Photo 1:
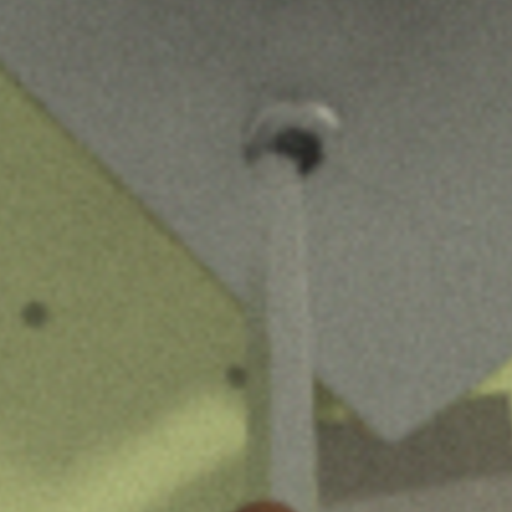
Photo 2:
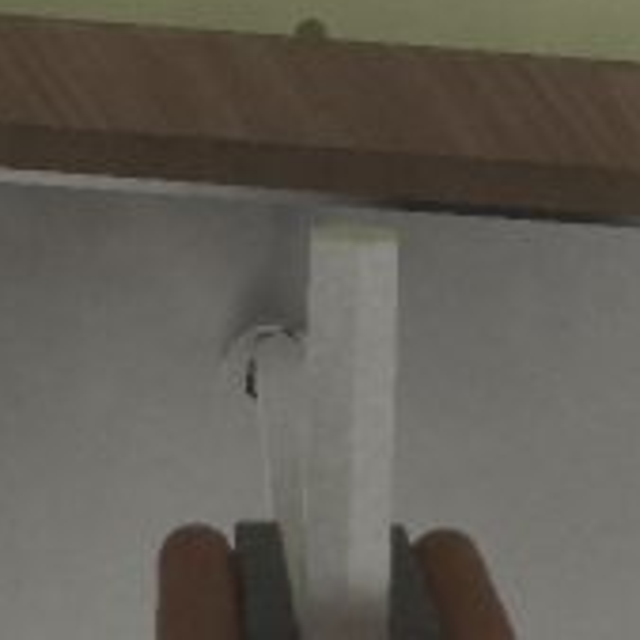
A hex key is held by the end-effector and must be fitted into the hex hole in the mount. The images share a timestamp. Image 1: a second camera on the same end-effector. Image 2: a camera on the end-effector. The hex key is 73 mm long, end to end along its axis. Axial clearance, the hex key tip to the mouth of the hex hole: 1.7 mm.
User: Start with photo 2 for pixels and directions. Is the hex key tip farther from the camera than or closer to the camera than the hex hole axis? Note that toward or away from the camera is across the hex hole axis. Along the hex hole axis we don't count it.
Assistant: Closer
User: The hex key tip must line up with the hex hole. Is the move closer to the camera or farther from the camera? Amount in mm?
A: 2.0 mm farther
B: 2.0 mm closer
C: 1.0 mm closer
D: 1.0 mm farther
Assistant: A
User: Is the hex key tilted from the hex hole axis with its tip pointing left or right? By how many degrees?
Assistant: Right, 1°
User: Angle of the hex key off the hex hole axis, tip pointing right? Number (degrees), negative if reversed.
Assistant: 1
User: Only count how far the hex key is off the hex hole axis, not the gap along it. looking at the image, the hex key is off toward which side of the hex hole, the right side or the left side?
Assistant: the right side
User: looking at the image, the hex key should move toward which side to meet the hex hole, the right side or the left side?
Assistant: the left side
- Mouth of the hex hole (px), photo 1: (296, 152)
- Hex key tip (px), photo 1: (274, 175)
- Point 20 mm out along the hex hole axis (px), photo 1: (295, 268)
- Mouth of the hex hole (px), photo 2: (273, 379)
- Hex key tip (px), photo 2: (279, 358)
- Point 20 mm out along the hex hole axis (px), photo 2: (291, 460)
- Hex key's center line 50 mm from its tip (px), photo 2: (313, 610)
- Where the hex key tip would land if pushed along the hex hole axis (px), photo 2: (277, 352)
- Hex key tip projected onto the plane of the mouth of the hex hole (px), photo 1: (274, 166)
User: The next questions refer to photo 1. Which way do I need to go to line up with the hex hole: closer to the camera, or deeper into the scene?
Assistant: Closer to the camera.
